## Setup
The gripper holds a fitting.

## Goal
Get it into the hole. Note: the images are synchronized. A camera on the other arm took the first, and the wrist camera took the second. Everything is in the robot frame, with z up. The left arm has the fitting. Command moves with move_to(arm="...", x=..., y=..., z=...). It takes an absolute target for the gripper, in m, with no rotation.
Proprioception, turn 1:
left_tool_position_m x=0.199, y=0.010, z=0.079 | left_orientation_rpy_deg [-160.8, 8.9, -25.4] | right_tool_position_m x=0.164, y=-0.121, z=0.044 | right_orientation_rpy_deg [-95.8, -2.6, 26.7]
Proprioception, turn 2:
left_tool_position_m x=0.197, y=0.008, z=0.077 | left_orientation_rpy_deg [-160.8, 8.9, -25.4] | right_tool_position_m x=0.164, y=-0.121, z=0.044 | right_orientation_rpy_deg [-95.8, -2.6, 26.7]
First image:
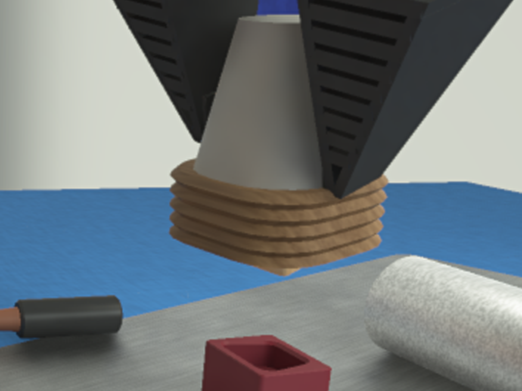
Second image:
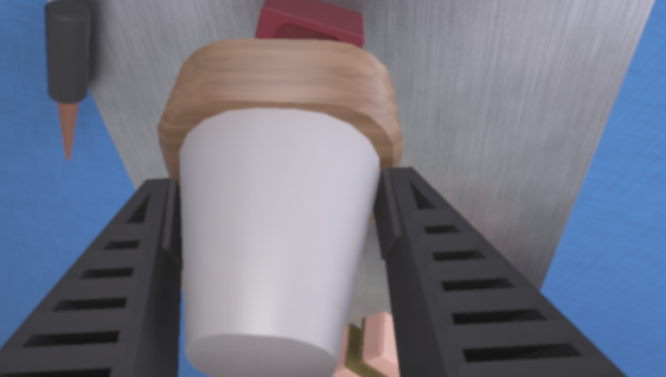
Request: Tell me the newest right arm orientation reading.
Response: [-95.8, -2.6, 26.7]
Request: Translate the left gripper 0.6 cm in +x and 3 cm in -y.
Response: move_to(arm="left", x=0.203, y=-0.022, z=0.077)
